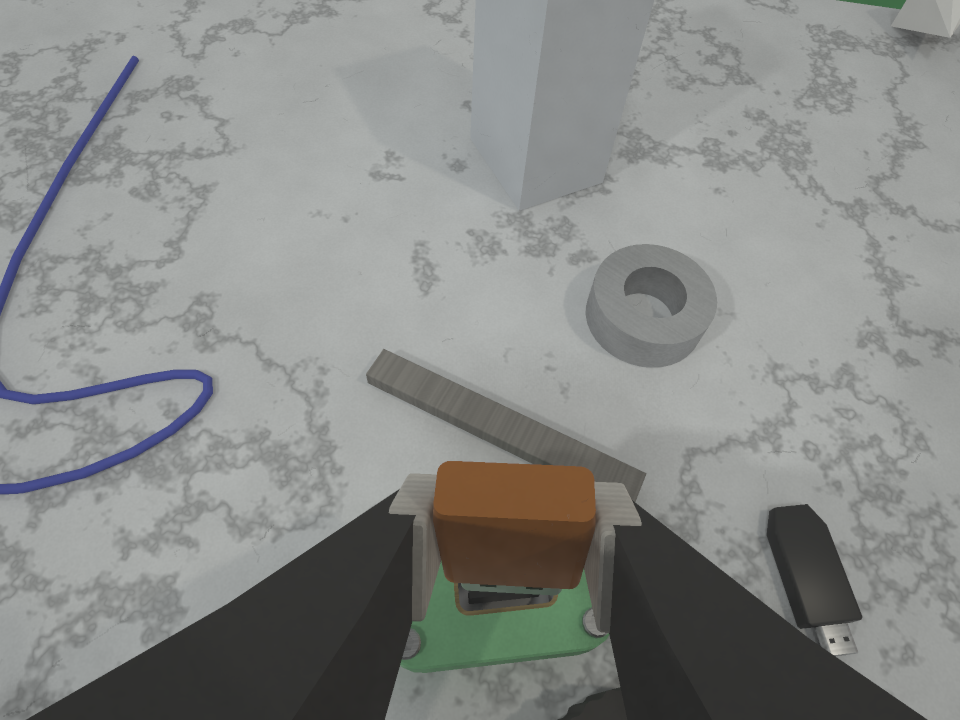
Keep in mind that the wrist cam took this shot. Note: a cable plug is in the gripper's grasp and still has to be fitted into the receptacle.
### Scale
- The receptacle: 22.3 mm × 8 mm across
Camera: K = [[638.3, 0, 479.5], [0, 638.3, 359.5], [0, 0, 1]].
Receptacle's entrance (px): (505, 589)
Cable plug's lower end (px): (511, 576)
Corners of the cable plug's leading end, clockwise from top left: (462, 556), (562, 561), (562, 596), (460, 590)
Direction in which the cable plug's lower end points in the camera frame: [0.03, 0.61, 0.79]
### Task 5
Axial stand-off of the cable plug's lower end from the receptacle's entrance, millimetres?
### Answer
Unclear from nearly end-on: about 10 to 27 mm. A side view would help.
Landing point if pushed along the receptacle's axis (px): (506, 589)
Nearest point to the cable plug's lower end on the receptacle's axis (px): (511, 575)
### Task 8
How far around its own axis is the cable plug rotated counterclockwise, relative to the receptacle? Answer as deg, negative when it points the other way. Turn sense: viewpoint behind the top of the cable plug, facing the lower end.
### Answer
-10
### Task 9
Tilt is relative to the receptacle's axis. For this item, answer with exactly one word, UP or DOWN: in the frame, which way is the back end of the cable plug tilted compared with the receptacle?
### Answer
UP
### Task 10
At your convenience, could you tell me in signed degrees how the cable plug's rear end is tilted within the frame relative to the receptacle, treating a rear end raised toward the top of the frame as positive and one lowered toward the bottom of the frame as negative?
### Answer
+7°
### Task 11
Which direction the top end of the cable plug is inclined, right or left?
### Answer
It is inclined to the left.
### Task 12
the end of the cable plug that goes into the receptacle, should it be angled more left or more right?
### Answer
left
